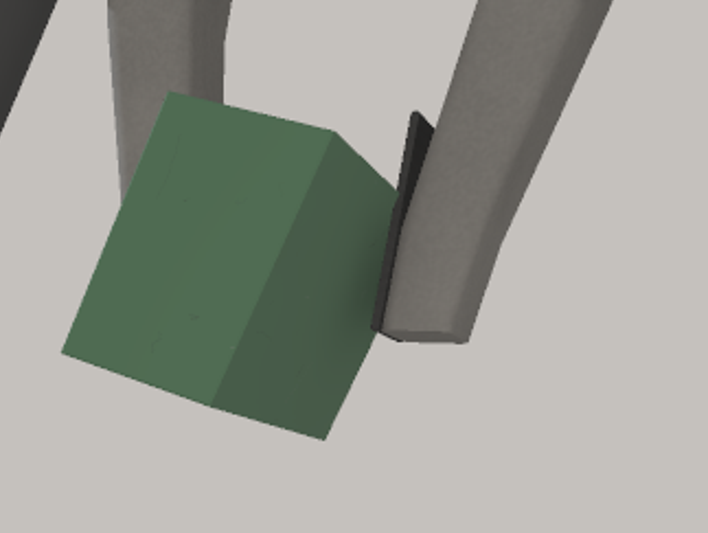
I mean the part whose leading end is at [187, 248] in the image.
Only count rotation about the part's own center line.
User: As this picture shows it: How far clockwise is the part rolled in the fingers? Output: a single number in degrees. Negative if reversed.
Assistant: 16

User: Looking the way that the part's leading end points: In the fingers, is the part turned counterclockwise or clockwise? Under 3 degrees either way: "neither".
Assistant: counterclockwise

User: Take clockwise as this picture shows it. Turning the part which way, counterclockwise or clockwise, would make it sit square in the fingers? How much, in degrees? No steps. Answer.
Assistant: 16 degrees counterclockwise
